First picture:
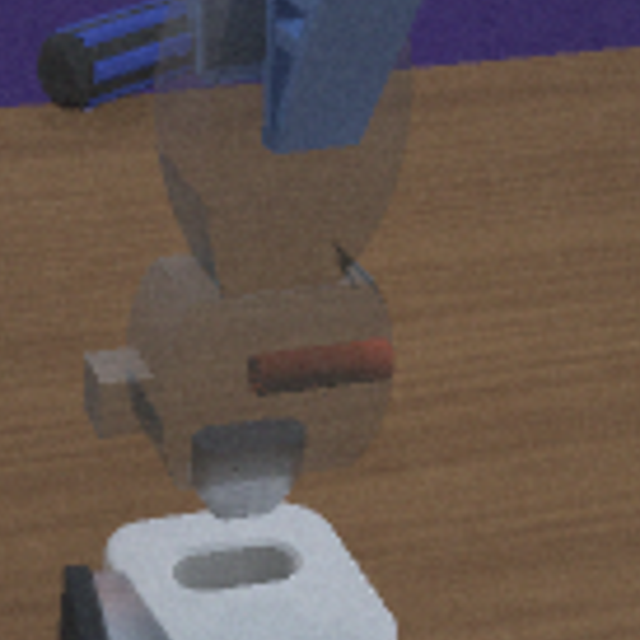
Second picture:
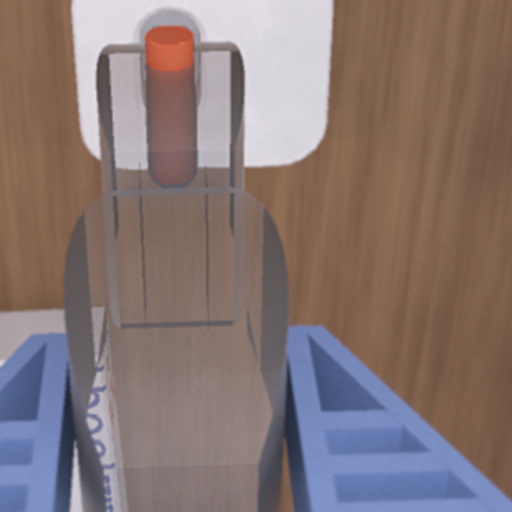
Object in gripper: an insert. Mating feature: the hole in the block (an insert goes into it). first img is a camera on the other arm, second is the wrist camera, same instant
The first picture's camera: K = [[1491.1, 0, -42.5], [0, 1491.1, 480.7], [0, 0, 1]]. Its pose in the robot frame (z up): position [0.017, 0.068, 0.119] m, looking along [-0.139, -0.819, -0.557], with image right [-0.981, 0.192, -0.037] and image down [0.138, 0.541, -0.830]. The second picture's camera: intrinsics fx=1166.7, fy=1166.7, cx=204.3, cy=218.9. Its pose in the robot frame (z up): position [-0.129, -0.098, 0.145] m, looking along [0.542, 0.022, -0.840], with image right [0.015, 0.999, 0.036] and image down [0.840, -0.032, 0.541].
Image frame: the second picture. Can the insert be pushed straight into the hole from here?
Yes. It's lined up and straight, so guide it straight in.

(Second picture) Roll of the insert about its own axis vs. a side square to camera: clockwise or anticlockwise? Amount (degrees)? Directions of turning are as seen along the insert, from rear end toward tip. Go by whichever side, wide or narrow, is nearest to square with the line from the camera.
0 degrees
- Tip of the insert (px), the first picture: (242, 509)
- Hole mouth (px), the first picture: (234, 563)
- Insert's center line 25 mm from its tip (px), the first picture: (255, 358)
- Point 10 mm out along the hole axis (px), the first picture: (238, 508)
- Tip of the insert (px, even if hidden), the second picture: (170, 94)
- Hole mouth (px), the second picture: (170, 70)
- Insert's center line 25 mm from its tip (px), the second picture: (173, 184)
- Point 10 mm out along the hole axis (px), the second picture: (171, 100)
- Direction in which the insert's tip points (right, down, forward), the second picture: [-0.04, -0.54, 0.84]
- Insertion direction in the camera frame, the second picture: [-0.04, -0.54, 0.84]
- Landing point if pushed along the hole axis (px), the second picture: (170, 66)
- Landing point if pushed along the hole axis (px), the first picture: (238, 562)
